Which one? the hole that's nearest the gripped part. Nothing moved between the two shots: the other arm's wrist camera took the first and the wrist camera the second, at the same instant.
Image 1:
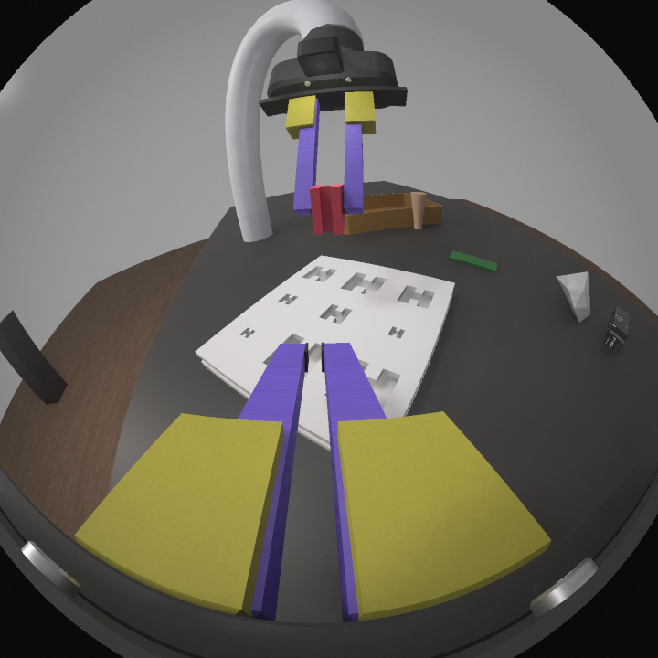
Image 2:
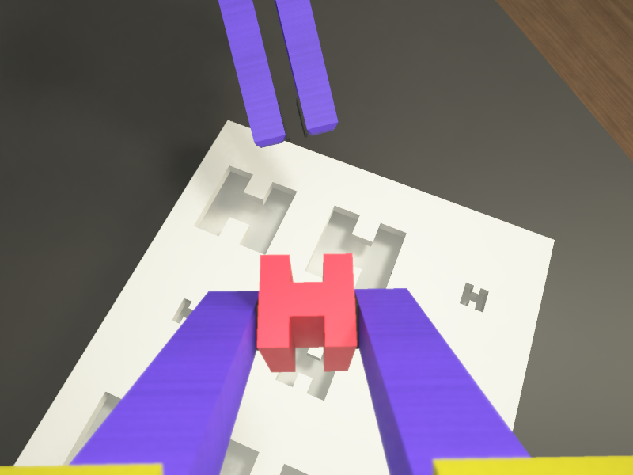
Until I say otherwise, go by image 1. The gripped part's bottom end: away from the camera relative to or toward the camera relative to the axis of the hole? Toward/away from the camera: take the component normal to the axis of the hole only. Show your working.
Tip at [330, 230], hole at [335, 313]
Gap along the axis ≈ 73.5 mm
Pushed straight in, it lands at [339, 310]
Its miss has a component of 3.1 px away from the camera
Scale that way ≈ 0.68 px/mm
Offset = 3.1 / 0.68 = 4.6 mm
Final answer: away

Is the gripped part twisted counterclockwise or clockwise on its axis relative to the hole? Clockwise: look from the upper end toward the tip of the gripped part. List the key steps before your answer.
Across its tip, its midline runs from [317, 230] to [344, 230]
Matched to the hole, that would run from [319, 228] to [342, 231]
So it's rolled about 23° counterclockwise
Final answer: counterclockwise

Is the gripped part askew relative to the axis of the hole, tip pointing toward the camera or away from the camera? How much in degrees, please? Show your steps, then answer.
If it were straight, the gripped part would be seen about 72° from end-on
It's seen about 73° from end-on
Its upper end leans 73 - 72 = 1° away from the camera, so its tip points toward the camera
Final answer: 1 degree toward

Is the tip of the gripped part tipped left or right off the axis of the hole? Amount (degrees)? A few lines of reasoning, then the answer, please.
Tip at [330, 230]
30 mm back along its center line: [327, 190]
If it were straight, that would be at [325, 190]
The difference has a component of 2.1 px right
At about 1.45 px/mm, that's 2.1 / 1.45 = 1.4 mm
Its upper end leans asin(1.4 / 30) = 3° that way, so its tip points left
Final answer: 3 degrees left
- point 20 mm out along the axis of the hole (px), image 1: [333, 294]
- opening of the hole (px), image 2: [309, 365]
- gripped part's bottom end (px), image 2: [309, 333]
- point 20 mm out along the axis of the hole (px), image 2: [311, 355]
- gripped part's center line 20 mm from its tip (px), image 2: [307, 315]
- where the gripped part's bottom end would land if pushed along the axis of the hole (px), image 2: [304, 378]

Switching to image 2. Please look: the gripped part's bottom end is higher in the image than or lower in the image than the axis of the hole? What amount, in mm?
5.2 mm lower

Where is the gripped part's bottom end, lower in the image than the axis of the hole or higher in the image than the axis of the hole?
lower
